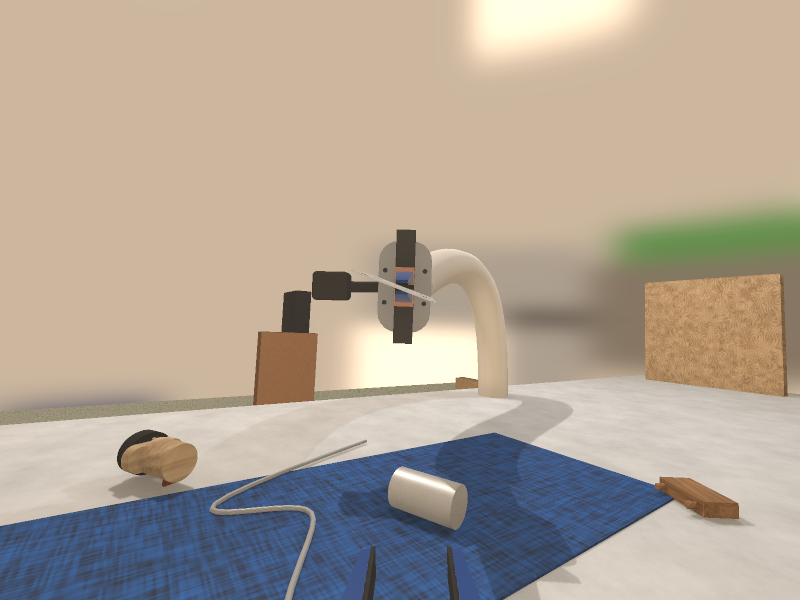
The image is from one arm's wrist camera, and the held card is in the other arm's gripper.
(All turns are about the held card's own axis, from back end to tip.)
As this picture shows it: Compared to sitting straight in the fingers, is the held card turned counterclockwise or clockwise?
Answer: Clockwise

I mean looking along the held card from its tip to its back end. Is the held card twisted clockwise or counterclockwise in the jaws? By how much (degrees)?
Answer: 19 degrees clockwise

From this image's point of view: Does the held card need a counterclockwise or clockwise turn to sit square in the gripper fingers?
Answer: Counterclockwise

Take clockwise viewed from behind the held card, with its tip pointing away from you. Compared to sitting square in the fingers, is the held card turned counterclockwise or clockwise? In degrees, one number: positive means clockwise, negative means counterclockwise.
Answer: -19
